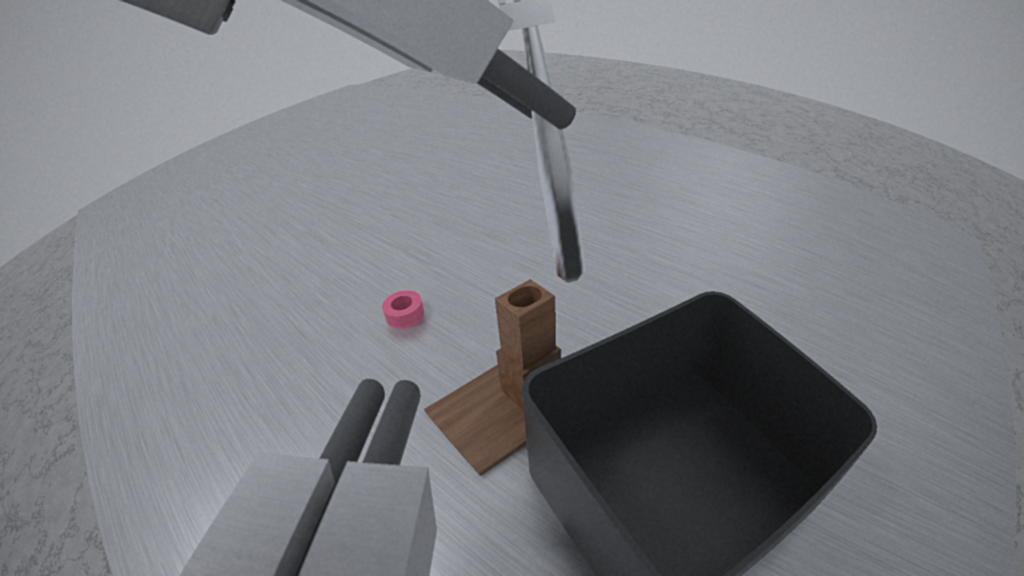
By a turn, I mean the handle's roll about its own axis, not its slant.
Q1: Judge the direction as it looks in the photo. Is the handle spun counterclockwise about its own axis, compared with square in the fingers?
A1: no

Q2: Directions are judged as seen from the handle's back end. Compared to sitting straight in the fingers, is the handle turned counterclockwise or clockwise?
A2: clockwise

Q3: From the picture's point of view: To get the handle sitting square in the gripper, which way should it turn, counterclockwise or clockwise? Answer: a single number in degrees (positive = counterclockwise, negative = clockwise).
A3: 20.8
